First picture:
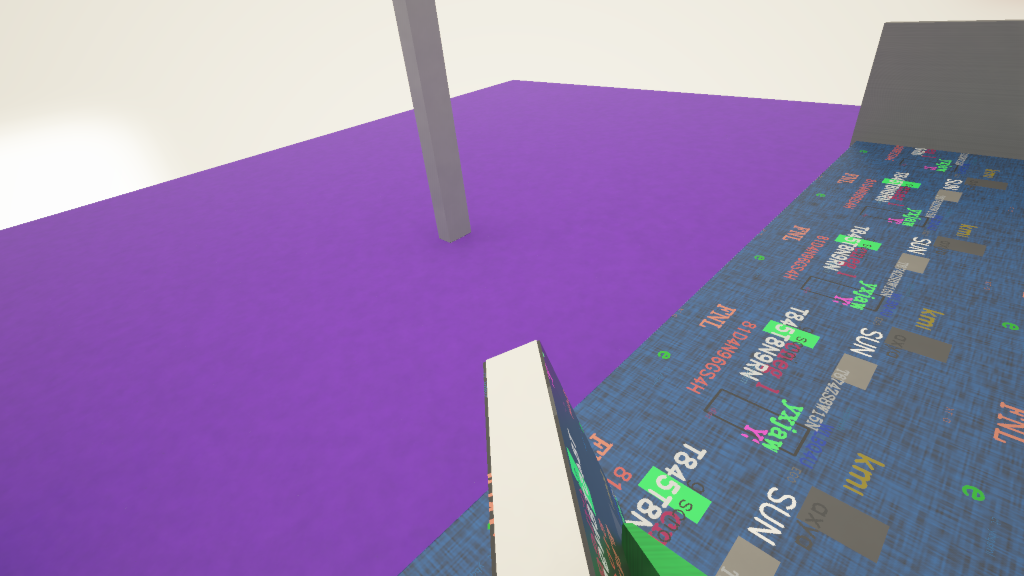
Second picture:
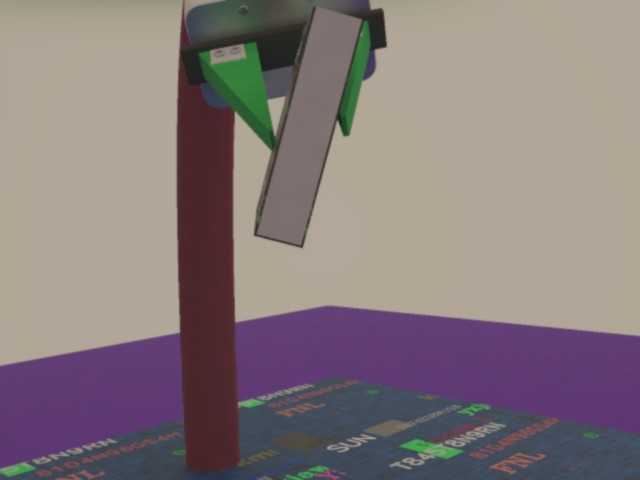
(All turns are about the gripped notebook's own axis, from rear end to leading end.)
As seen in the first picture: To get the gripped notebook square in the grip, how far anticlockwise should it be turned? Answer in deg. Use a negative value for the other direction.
-26
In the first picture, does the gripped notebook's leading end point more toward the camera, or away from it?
away
